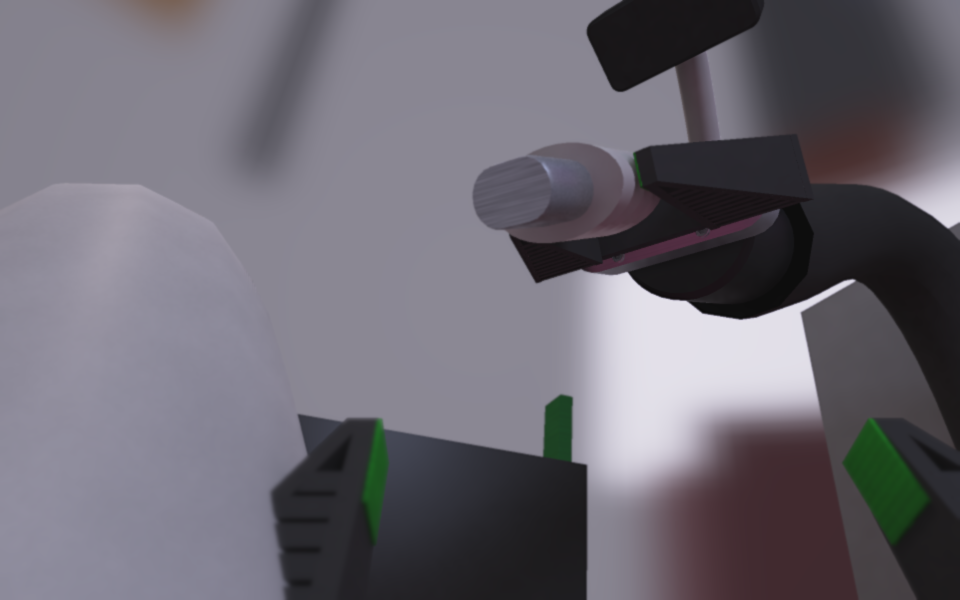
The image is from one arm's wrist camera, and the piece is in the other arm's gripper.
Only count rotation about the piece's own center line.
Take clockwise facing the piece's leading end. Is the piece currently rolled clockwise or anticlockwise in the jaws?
clockwise
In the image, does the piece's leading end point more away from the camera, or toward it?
toward
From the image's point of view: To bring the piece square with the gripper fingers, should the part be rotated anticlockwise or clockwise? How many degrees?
7° anticlockwise
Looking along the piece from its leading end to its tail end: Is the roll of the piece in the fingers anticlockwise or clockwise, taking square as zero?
clockwise
